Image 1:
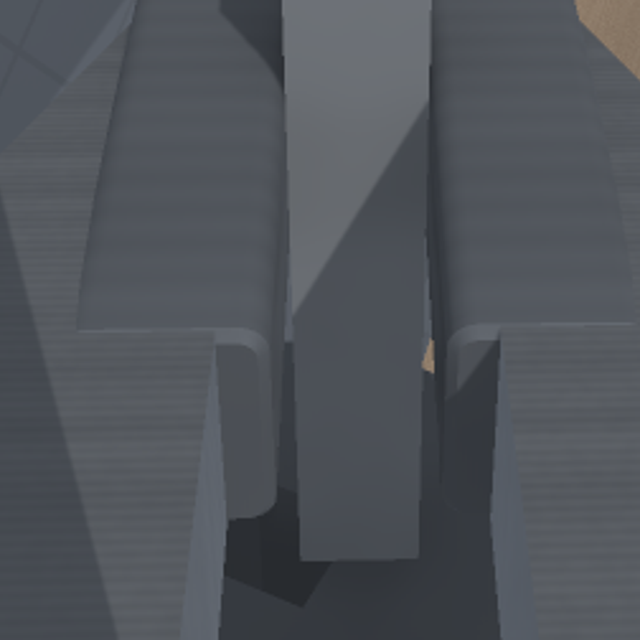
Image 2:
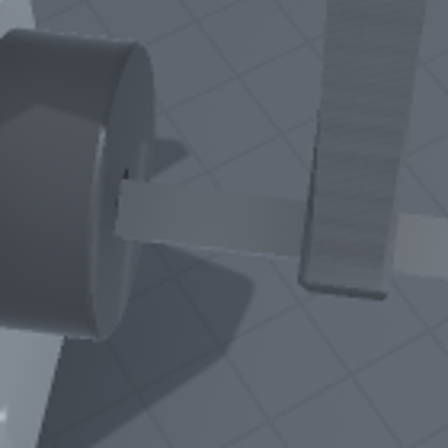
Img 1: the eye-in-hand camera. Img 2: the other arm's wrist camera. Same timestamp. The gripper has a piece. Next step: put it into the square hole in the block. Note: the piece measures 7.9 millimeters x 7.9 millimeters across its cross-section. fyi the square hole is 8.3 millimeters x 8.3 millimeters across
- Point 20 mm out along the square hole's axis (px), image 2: (259, 220)
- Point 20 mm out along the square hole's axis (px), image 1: (269, 319)
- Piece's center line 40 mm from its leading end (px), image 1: (356, 20)
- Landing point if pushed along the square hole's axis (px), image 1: (359, 523)
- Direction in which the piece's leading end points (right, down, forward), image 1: [-0.02, 0.86, 0.52]
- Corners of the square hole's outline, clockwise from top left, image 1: (256, 477), (360, 517), (302, 608), (194, 563)
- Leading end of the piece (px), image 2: (122, 209)
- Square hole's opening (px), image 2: (123, 203)
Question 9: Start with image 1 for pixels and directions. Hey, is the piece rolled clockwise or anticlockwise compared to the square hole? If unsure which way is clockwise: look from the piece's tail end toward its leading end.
Anticlockwise
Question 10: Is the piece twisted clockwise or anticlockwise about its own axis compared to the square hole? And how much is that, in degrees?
Anticlockwise, 27°
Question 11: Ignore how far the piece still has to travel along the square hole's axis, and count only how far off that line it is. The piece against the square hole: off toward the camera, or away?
away
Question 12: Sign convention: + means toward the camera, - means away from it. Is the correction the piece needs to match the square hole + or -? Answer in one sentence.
The correction is +.
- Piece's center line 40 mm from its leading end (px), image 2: (405, 244)
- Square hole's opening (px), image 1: (278, 540)
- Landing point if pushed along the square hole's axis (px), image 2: (115, 208)
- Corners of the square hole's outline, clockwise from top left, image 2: (126, 163), (131, 195), (120, 242), (114, 212)
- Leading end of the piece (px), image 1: (359, 513)
